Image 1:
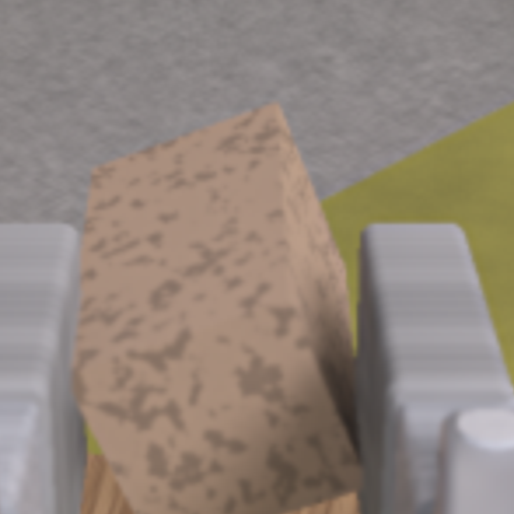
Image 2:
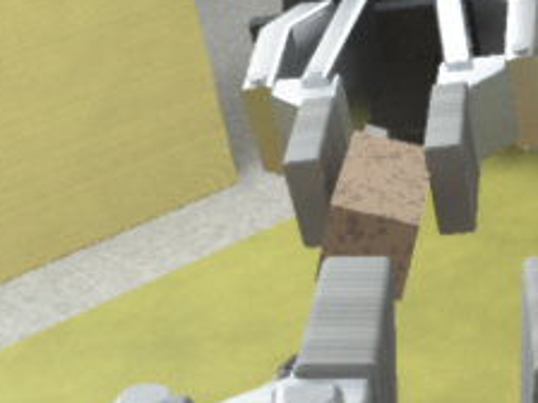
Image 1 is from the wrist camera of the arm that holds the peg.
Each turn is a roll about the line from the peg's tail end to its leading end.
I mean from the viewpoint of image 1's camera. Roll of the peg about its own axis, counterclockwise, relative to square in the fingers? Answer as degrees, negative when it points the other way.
21
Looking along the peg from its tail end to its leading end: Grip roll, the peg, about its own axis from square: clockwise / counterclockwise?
counterclockwise
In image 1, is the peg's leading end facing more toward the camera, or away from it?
away
